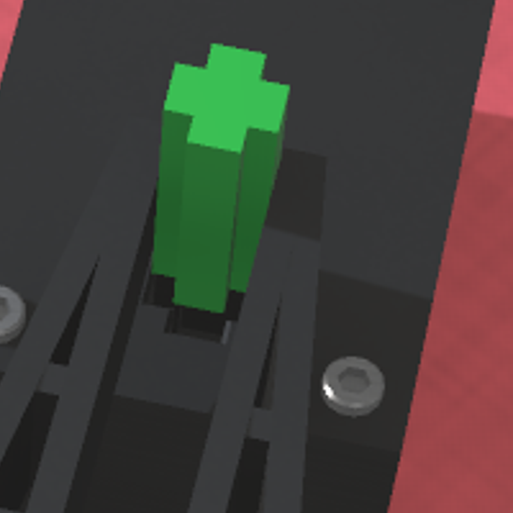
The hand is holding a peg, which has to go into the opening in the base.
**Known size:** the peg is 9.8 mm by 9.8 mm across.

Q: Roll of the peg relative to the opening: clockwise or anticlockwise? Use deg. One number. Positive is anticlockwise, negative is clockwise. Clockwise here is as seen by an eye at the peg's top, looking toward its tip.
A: -1
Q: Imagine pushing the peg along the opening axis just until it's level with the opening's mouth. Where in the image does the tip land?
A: [206, 290]
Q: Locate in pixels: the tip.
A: [210, 261]
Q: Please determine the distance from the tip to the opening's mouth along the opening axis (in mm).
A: 4.6
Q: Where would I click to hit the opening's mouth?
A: [206, 290]
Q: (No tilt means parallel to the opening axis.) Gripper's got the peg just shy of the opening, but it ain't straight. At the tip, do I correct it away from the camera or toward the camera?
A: Toward
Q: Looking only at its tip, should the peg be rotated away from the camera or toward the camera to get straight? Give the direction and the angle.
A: Toward the camera, 7°
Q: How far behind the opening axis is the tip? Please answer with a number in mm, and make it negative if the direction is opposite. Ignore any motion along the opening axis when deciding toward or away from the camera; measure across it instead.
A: 0.0
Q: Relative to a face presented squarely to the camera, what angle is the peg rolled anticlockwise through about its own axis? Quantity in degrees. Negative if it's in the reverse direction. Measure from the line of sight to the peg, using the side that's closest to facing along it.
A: -8
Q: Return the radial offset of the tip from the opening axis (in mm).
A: 0.0
